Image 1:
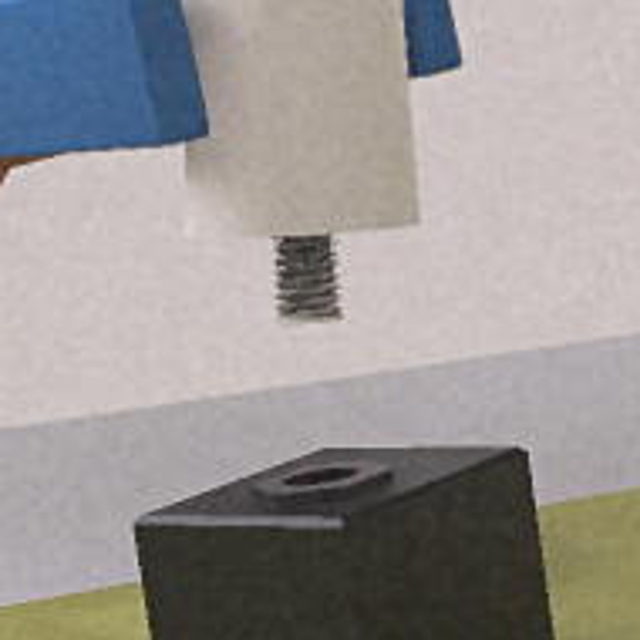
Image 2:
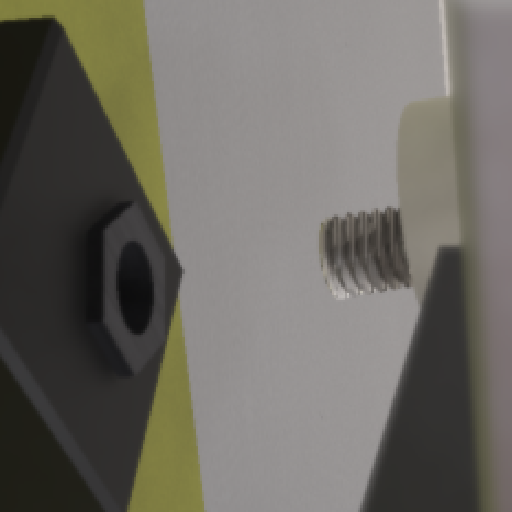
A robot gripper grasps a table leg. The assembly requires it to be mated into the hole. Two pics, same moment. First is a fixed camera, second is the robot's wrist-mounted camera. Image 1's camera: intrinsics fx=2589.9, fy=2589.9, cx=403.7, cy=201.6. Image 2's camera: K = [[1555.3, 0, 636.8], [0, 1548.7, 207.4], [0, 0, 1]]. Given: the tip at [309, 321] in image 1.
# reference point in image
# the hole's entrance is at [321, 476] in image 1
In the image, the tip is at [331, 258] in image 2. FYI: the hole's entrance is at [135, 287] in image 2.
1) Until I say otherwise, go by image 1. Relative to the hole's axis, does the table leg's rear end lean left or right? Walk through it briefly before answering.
Tip at [309, 321]
30 mm back along its center line: [297, 107]
If it were straight, that would be at [277, 109]
The difference has a component of 20.3 px right
At about 7.18 px/mm, that's 20.3 / 7.18 = 2.8 mm
Its rear end leans asin(2.8 / 30) = 5° that way, so its tip points left
Answer: right

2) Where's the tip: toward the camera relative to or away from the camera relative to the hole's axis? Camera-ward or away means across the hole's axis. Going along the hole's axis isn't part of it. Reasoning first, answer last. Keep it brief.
Image 1: tip at [309, 321], hole at [321, 476]
Image 2: tip at [331, 258], hole at [135, 287]
Let g be the gap along the axis, d the offset away from image 1's camera, and s the offset to the right in image 1
s ≈ 1.6 mm
In image 1 it looks 21.7 mm out along the axis: 0.98 g + 0.18 d = 21.7
In image 2 it looks 21.8 mm out along the axis: 0.93 g - 0.37 d = 21.8
Solving: g = 22.6 mm, d = -2.2 mm
Answer: toward

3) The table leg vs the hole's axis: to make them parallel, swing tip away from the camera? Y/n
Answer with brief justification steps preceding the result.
If it were straight, the table leg would be seen about 83° from end-on
It's seen about 85° from end-on
Its rear end leans 85 - 83 = 2° away from the camera, so its tip points toward the camera
Answer: yes
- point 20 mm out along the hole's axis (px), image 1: [300, 338]
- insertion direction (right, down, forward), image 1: [0.14, 0.99, 0.08]
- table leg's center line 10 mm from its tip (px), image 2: [414, 244]
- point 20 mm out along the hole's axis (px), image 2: [306, 274]
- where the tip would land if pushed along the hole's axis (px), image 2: [142, 273]
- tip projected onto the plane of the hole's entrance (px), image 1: [332, 478]

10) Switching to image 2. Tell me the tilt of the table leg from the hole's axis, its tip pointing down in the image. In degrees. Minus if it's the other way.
5

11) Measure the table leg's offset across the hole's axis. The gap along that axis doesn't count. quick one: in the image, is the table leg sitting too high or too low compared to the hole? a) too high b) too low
a
